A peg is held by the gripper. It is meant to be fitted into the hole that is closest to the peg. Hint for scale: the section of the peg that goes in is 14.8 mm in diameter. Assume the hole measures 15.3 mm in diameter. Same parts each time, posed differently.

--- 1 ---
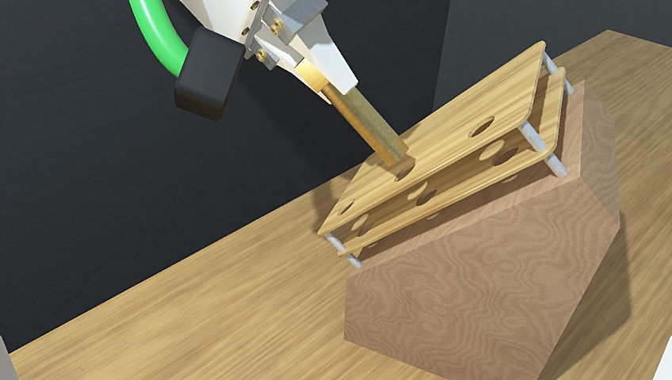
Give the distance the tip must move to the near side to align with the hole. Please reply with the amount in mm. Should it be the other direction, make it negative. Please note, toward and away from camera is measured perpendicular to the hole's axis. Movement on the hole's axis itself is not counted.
-4.3
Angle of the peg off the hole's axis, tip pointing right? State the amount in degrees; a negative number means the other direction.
0.0
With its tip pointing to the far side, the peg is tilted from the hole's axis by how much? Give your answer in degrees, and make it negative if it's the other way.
0.0
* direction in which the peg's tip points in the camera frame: [0.68, 0.71, 0.20]

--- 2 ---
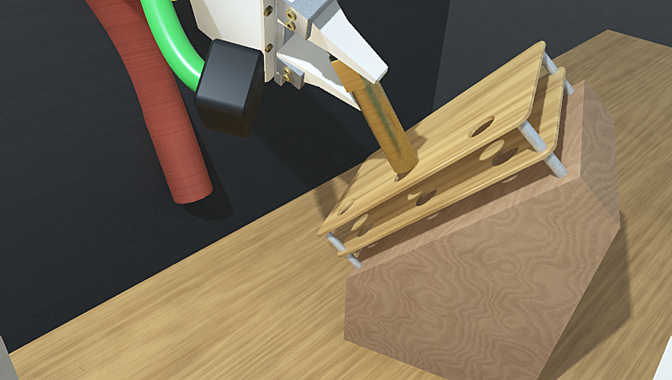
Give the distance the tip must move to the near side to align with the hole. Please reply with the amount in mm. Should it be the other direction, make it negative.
-1.6
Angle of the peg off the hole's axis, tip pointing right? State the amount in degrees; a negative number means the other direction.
-12.1
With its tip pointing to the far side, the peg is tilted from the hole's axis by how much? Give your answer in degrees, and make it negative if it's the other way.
16.9
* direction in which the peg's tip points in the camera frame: [0.47, 0.74, 0.49]

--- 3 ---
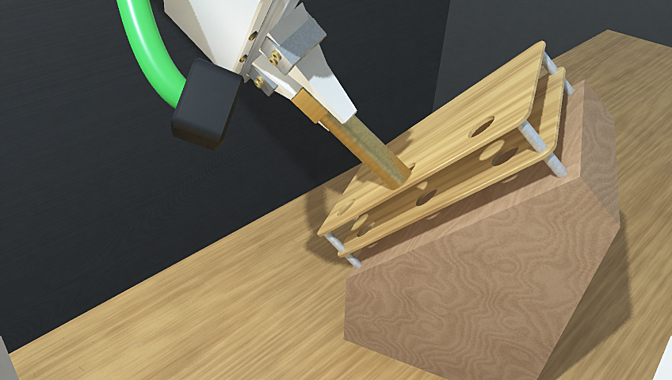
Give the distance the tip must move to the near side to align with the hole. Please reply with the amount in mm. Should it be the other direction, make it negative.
-8.8
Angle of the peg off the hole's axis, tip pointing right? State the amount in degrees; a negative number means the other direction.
3.5
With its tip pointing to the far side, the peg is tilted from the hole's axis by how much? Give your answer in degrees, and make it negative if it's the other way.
1.4
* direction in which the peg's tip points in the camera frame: [0.72, 0.66, 0.21]

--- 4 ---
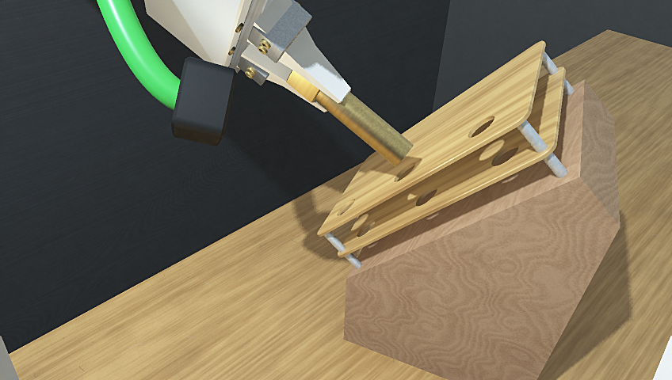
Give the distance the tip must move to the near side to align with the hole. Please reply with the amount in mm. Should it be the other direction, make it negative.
-14.0
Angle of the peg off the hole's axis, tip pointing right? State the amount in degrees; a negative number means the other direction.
8.3
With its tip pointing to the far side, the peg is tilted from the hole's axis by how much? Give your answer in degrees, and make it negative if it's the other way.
-9.9
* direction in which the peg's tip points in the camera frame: [0.77, 0.64, 0.01]

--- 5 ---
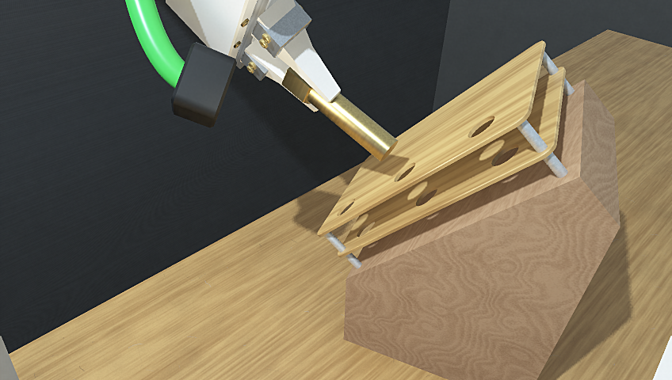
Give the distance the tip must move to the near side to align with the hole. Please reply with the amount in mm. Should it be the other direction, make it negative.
-1.4
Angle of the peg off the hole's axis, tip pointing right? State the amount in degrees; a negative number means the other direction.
8.3
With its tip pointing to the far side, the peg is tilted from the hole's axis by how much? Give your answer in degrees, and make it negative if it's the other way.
-20.4
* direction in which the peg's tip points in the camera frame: [0.75, 0.64, -0.17]

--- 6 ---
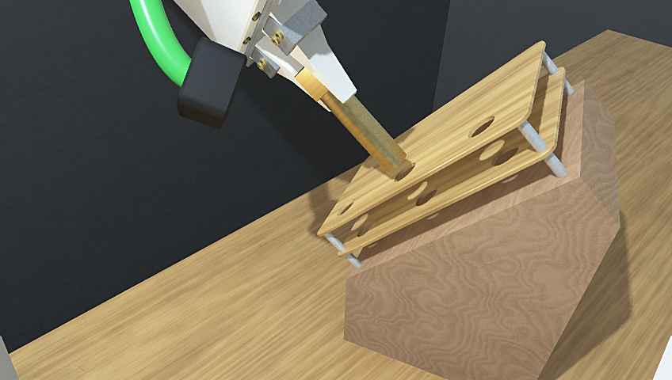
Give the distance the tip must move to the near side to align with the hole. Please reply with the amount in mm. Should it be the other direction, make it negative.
0.0
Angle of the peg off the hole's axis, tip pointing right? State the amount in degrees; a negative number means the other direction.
0.0
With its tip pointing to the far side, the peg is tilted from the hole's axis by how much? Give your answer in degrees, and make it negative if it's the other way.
0.0
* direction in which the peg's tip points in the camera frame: [0.68, 0.71, 0.20]

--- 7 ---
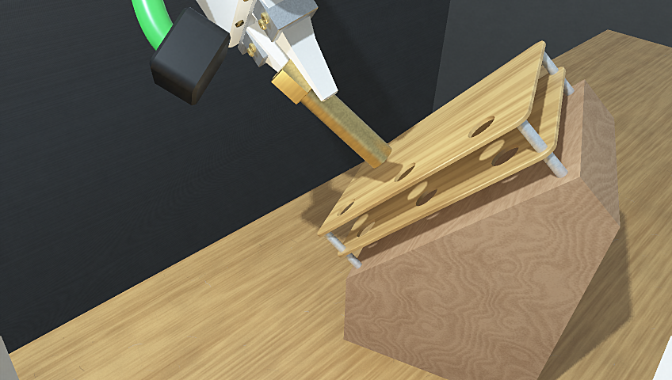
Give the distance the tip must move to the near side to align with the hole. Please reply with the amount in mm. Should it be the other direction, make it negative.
-1.2
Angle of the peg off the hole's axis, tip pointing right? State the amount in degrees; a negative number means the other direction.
4.7
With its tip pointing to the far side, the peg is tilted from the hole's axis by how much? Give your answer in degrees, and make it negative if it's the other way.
5.3
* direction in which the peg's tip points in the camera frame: [0.73, 0.63, 0.28]
